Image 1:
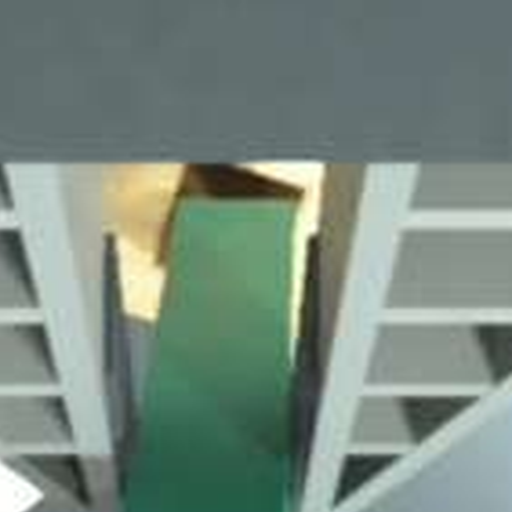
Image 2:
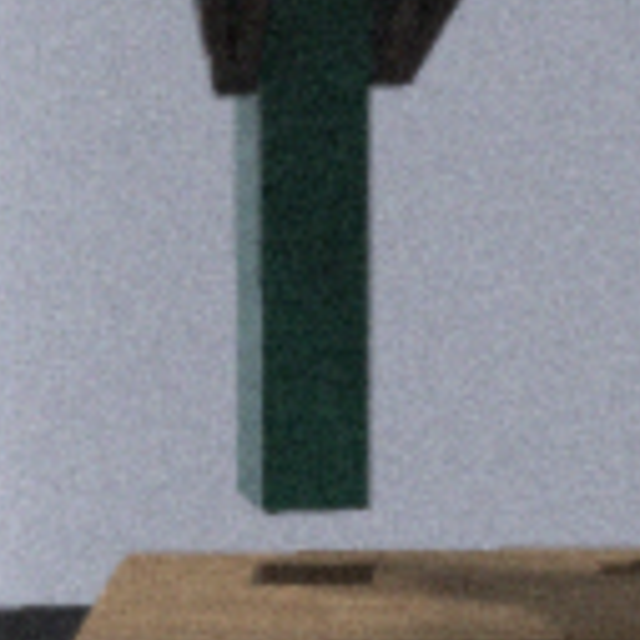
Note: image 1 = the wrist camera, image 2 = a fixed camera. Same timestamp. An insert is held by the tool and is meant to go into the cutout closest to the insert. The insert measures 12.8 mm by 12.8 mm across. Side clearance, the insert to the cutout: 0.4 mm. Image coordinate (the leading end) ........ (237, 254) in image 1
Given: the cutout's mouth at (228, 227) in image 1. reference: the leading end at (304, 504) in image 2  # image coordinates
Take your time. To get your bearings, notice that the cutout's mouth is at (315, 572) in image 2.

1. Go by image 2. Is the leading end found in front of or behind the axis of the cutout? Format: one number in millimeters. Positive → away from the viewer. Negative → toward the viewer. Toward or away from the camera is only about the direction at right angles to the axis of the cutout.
-0.1
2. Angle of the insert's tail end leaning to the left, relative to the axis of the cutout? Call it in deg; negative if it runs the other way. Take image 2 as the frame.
-1
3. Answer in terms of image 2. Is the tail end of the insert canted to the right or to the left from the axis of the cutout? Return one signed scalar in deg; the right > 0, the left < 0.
1
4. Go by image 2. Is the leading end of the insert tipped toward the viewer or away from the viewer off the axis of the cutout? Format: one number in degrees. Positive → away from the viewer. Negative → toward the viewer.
-2
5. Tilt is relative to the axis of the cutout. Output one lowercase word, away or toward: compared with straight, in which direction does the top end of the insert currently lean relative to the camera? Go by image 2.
away
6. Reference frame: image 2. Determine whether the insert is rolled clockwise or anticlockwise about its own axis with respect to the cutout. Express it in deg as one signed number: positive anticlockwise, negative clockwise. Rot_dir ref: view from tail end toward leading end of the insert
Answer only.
18
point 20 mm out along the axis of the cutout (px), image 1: (226, 292)
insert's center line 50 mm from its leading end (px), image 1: (215, 462)
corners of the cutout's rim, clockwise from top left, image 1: (189, 151), (306, 189), (267, 300), (152, 264)
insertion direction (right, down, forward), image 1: [0.02, -0.52, 0.86]
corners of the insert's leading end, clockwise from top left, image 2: (244, 498), (340, 494), (364, 510), (266, 514)
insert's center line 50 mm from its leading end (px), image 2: (301, 71)
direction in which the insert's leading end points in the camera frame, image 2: [-0.01, 0.97, 0.23]
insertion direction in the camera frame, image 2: [0.02, 0.96, 0.26]
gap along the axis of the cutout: 8.2 mm
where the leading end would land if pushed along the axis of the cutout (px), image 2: (306, 572)
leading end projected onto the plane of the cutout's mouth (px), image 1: (237, 229)
